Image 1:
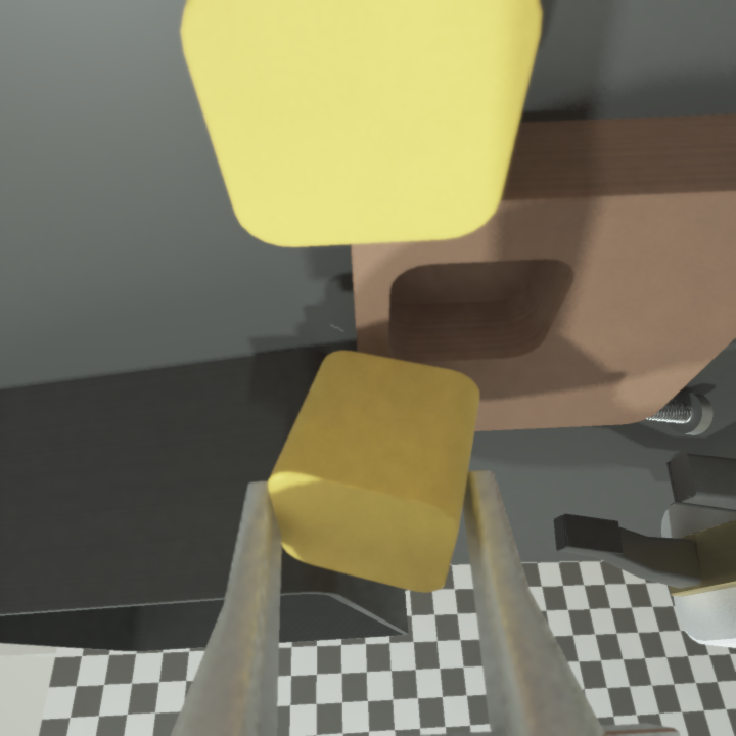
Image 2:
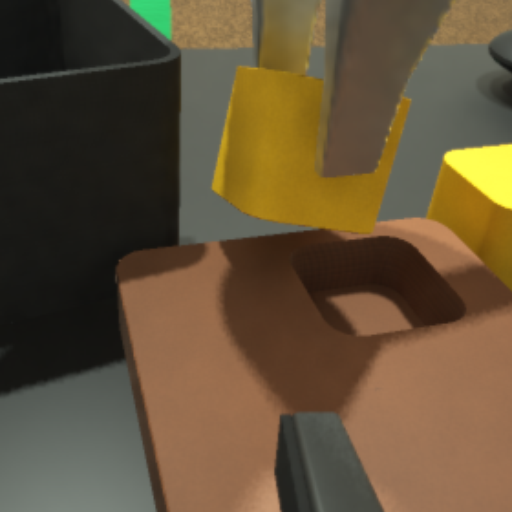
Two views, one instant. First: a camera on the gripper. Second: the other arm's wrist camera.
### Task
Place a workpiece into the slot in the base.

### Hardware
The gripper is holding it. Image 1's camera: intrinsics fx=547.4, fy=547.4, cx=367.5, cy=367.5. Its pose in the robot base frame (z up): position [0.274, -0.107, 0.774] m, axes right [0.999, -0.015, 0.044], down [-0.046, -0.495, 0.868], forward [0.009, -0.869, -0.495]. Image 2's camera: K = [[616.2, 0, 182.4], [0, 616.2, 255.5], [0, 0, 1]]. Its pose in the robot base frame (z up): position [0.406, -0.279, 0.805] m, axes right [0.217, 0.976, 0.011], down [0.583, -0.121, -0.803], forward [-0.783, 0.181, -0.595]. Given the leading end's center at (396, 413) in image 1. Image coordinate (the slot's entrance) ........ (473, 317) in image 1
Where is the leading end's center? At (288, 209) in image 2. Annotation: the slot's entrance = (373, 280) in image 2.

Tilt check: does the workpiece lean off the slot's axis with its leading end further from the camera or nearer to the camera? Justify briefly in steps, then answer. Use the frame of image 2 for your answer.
If it were straight, the workpiece would be seen about 58° from end-on
It's seen about 80° from end-on
Its tail end leans 80 - 58 = 22° further from the camera, so its leading end points nearer to the camera
Answer: Nearer
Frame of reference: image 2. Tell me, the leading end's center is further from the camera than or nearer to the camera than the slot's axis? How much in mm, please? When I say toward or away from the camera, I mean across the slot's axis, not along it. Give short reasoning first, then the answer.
Image 2: leading end at (288, 209), slot at (373, 280)
Image 1: leading end at (396, 413), slot at (473, 317)
Let g be the gap along the axis, d the offset away from image 2's camera, and s the offset to the right in image 2
s ≈ -24.1 mm
In image 2 it looks 12.7 mm out along the axis: 0.8 g + 0.59 d + 0.05 s = 12.7
In image 1 it looks 18.6 mm out along the axis: 0.83 g - 0.38 d - 0.4 s = 18.6
Solving: g = 13.3 mm, d = 5.5 mm
Answer: Further, 5.5 mm
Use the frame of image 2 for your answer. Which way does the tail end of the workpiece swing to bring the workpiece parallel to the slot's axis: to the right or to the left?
Left
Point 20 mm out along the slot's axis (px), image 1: (487, 401)
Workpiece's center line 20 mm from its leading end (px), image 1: (375, 485)
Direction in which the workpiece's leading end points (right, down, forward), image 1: [0.25, -0.69, 0.68]
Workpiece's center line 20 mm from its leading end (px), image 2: (307, 132)
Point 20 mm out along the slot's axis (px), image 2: (390, 214)
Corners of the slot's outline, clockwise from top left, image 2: (281, 248), (403, 233), (479, 318), (336, 340)
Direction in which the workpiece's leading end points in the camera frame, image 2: [-0.19, 0.94, 0.27]
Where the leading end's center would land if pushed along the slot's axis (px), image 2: (282, 251)
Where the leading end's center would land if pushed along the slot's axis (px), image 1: (393, 363)
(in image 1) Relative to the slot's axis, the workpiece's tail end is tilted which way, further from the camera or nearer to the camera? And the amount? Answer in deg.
Nearer, 18°
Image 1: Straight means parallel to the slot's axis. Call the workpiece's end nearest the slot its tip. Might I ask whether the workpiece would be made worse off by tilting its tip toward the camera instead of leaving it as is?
No
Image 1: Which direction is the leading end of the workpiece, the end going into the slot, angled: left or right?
right
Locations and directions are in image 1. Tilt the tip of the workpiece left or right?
Left
